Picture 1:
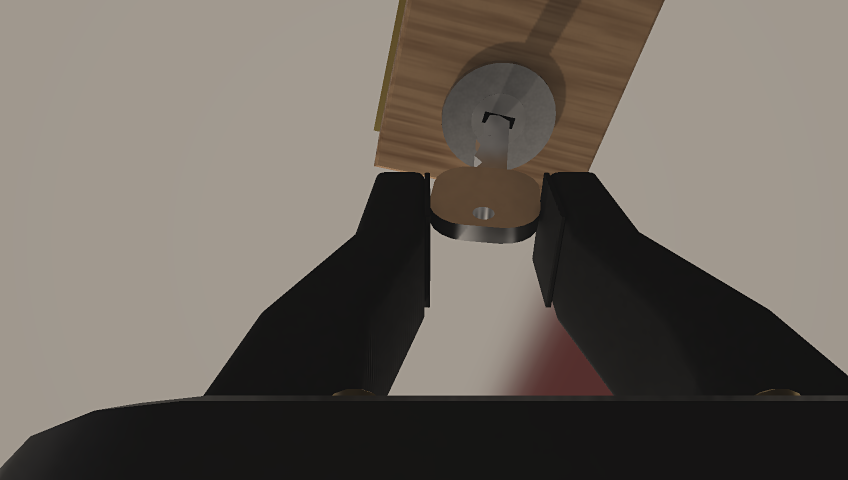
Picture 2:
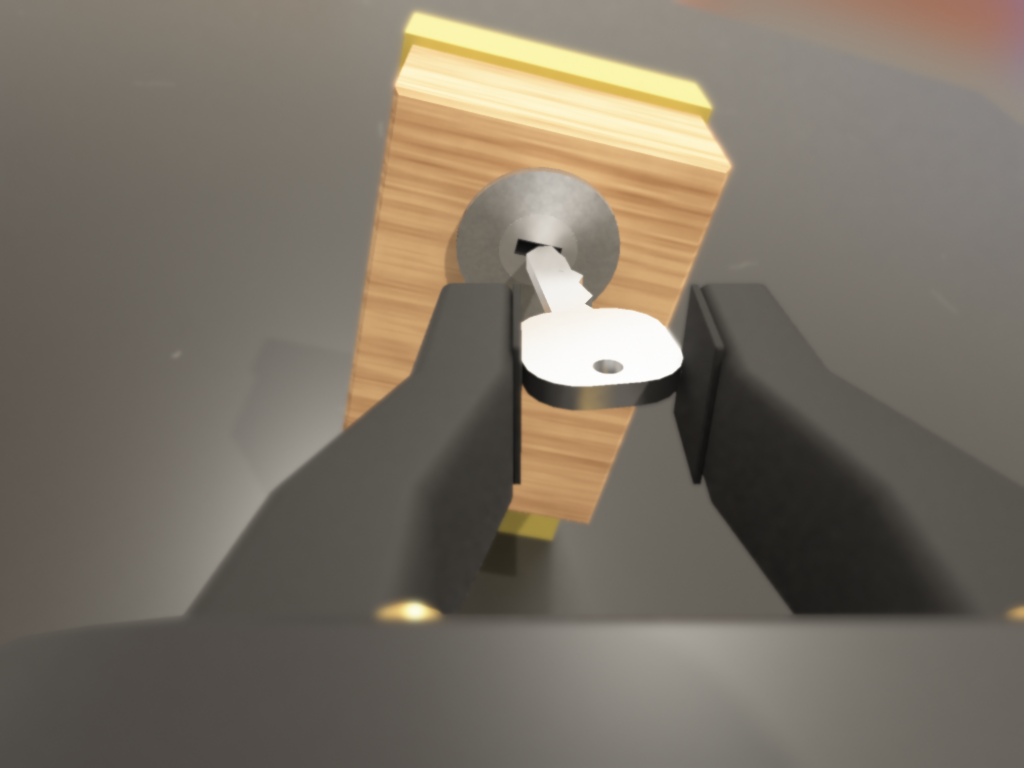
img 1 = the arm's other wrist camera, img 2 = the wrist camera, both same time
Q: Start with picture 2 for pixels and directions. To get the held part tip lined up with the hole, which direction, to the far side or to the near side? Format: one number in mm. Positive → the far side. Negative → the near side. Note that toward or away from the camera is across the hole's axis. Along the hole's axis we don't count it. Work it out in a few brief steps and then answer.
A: Picture 2: tip at (544, 253), hole at (538, 250)
Picture 1: tip at (494, 119), hole at (498, 120)
Let g be the gap along the axis, d the offset away from picture 2's camera, and s the offset to the right in picture 2
s ≈ 1.1 mm
In picture 2 it looks 0.5 mm out along the axis: 0.43 g + 0.9 d - 0.01 s = 0.5
In picture 1 it looks -0.4 mm out along the axis: 0.38 g - 0.89 d - 0.26 s = -0.4
Solving: g = 0.5 mm, d = 0.3 mm
Final answer: -0.3
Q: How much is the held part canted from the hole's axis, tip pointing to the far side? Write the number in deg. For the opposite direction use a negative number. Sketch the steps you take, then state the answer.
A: Tip at (544, 253)
30 mm back along its center line: (584, 332)
If it were straight, that would be at (551, 346)
The difference has a component of 10.7 px to the near side
At about 6.08 px/mm, that's 10.7 / 6.08 = 1.8 mm
Its back end leans asin(1.8 / 30) = 3° that way, so its tip points to the far side
Final answer: 3
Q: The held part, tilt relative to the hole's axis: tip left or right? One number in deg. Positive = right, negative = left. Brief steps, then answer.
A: Tip at (544, 253)
30 mm back along its center line: (584, 332)
If it were straight, that would be at (551, 346)
The difference has a component of 33.4 px right
At about 7.16 px/mm, that's 33.4 / 7.16 = 4.7 mm
Its back end leans asin(4.7 / 30) = 9° that way, so its tip points left
Final answer: -9
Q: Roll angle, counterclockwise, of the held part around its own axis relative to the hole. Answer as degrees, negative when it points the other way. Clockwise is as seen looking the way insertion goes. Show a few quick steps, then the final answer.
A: Across its tip, its midline runs from (538, 253) to (551, 252)
Matched to the hole, that would run from (538, 252) to (551, 254)
So it's rolled about 13° counterclockwise
Final answer: 13
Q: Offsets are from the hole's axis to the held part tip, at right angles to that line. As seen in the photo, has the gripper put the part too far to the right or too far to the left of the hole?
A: It has put it too far to the right.
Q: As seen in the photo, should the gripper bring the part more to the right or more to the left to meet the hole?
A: It should bring it more to the left.
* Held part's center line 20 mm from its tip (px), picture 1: (489, 159)
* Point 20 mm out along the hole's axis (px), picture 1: (509, 154)
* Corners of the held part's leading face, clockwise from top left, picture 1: (489, 114), (499, 115), (498, 125), (489, 124)
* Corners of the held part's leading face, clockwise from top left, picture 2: (538, 246), (551, 245), (551, 259), (538, 260)
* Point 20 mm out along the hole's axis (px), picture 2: (541, 308)
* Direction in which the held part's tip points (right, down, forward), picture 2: [-0.15, -0.50, 0.85]
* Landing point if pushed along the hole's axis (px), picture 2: (544, 252)
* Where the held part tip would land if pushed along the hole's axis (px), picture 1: (493, 119)
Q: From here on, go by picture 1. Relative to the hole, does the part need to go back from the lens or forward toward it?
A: Back from the lens, 0.6 mm.
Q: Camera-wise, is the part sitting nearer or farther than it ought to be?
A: nearer
